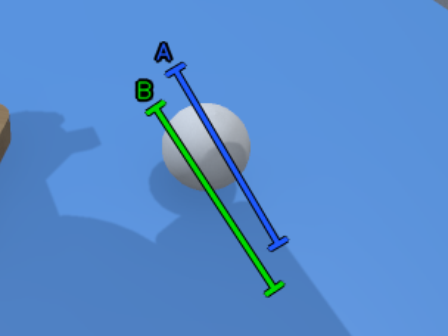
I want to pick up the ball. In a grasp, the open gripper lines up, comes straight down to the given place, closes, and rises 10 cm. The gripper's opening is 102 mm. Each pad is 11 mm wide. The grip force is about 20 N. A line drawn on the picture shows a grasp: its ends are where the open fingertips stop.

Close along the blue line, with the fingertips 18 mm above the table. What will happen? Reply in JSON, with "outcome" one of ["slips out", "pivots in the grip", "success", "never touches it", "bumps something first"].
{"outcome": "success"}
